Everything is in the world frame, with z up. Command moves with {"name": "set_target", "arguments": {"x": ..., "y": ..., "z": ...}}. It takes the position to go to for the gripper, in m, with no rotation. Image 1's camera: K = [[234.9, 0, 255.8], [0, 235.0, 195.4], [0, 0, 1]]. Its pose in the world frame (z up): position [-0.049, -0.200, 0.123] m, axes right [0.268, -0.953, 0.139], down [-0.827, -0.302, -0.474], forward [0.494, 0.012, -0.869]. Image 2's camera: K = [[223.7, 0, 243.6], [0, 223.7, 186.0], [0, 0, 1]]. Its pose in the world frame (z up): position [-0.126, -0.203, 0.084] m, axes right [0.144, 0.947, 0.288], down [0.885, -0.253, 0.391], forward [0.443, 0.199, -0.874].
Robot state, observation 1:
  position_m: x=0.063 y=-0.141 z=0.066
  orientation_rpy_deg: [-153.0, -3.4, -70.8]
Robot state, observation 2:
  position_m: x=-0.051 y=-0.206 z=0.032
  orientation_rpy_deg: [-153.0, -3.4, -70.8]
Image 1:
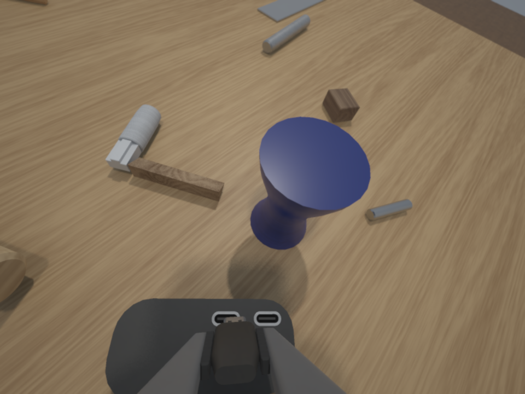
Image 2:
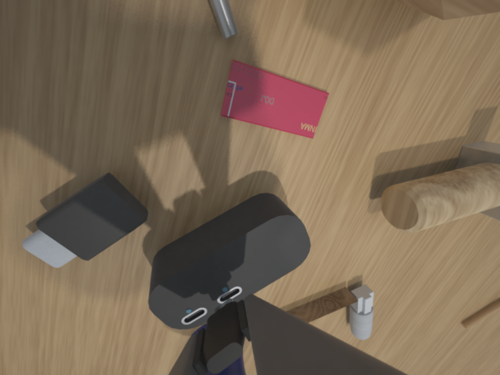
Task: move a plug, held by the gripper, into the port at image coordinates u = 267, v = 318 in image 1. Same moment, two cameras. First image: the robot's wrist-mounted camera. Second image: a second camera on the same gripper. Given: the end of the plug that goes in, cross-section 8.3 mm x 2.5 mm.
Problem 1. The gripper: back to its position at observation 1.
{"name": "set_target", "arguments": {"x": 0.063, "y": -0.141, "z": 0.066}}
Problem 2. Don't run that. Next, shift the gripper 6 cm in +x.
{"name": "set_target", "arguments": {"x": 0.009, "y": -0.206, "z": 0.032}}
